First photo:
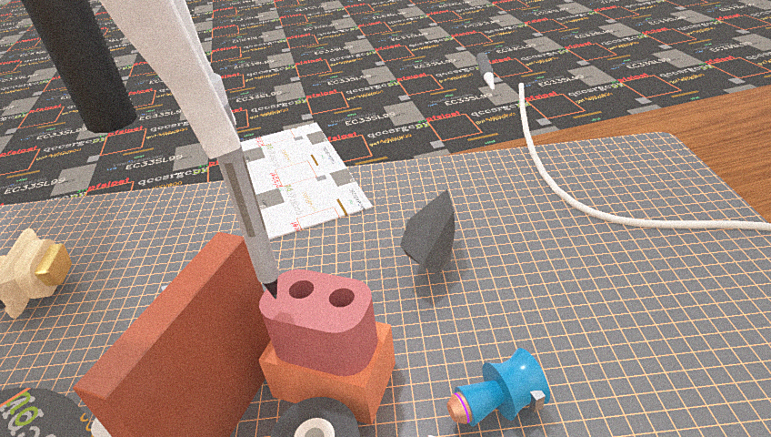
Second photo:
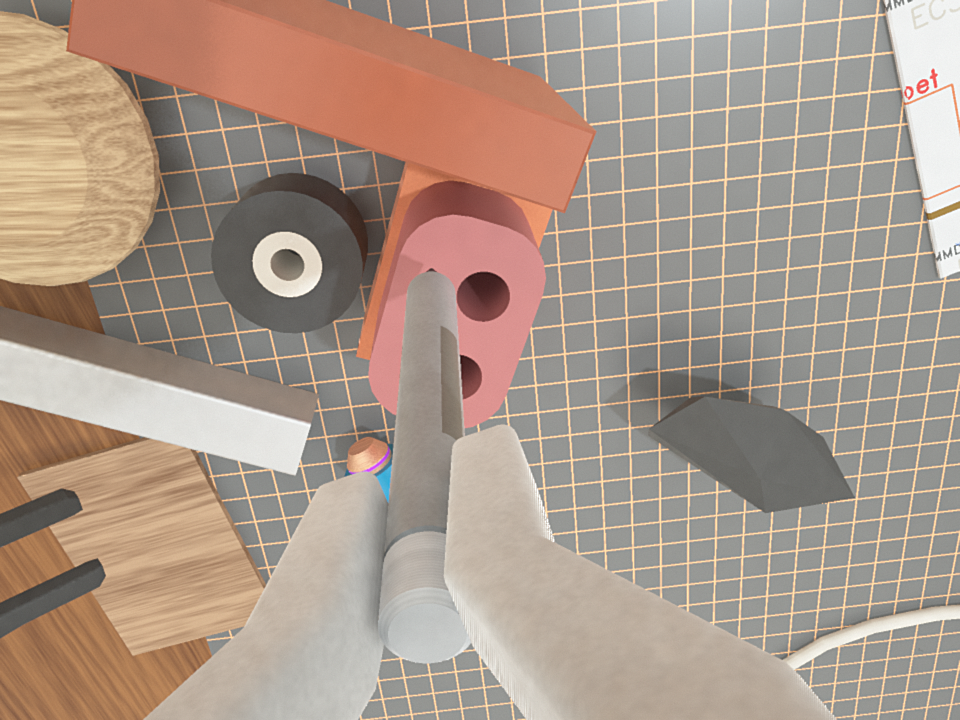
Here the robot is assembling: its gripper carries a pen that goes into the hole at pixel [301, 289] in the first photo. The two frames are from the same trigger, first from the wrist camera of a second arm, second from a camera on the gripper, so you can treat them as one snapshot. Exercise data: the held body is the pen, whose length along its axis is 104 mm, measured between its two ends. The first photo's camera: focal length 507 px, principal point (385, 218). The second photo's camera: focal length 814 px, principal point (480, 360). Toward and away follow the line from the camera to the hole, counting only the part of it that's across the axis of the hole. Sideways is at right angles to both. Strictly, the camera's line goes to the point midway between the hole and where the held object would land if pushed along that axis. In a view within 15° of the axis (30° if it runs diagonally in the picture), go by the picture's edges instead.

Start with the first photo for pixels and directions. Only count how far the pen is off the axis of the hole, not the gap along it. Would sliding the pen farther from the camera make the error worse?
No
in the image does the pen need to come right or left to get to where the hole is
right
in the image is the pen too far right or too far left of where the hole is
too far left
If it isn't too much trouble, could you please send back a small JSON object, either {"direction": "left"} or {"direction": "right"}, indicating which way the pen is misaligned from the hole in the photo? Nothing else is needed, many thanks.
{"direction": "left"}
